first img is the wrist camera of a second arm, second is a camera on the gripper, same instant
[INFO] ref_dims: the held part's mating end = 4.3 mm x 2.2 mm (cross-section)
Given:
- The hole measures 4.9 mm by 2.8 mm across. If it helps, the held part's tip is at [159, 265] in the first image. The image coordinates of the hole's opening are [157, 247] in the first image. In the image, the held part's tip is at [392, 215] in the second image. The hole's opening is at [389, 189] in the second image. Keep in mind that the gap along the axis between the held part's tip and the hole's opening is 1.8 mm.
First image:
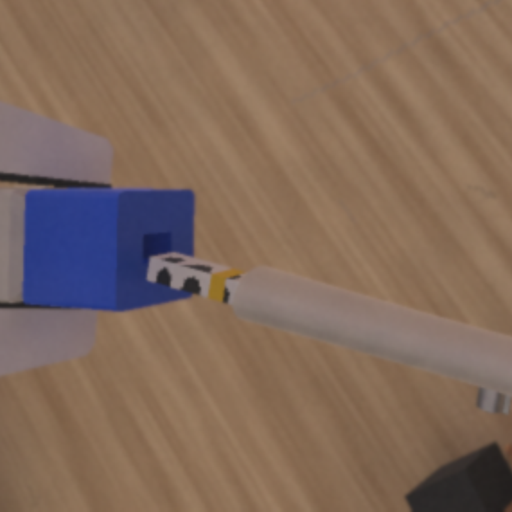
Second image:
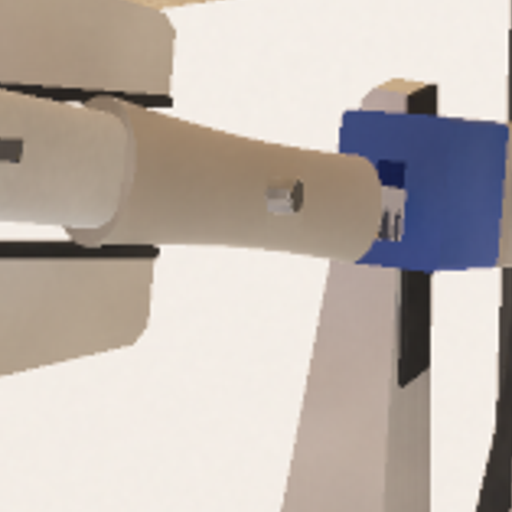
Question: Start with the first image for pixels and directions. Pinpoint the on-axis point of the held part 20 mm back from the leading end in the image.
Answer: [349, 319]
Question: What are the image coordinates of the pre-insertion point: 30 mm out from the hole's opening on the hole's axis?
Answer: [445, 261]
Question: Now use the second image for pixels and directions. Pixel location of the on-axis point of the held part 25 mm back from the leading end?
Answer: [287, 199]
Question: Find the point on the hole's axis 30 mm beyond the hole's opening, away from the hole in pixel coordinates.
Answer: [187, 184]
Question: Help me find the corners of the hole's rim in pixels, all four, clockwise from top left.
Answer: [377, 159], [405, 162], [400, 218], [372, 216]
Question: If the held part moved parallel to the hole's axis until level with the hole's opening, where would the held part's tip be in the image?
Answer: [402, 214]
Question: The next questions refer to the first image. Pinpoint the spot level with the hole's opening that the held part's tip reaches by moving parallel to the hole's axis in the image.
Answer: [144, 264]
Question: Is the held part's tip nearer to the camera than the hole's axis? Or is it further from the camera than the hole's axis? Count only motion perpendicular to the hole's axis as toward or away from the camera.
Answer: Nearer
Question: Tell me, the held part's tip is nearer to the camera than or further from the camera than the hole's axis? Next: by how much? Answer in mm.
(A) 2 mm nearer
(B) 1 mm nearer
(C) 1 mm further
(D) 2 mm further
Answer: A
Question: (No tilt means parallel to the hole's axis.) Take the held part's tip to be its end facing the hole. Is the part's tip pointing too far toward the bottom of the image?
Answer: No
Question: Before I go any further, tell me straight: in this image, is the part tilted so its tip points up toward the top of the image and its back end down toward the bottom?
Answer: Yes
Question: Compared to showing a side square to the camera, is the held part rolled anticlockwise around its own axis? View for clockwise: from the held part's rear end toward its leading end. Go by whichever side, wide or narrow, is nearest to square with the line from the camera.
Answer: Yes
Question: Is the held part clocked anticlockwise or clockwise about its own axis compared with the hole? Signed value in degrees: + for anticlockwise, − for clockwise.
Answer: 1
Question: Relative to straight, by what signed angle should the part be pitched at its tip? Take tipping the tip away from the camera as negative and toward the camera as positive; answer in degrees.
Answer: -5°
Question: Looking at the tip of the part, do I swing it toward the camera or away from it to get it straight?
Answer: Away
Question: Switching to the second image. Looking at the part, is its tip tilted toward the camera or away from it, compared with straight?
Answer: away
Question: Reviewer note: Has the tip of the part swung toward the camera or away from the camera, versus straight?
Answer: The tip has swung 11° away from the camera.
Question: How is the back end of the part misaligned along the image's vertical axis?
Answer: Tilted up
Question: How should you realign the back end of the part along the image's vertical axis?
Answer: Tilt it down
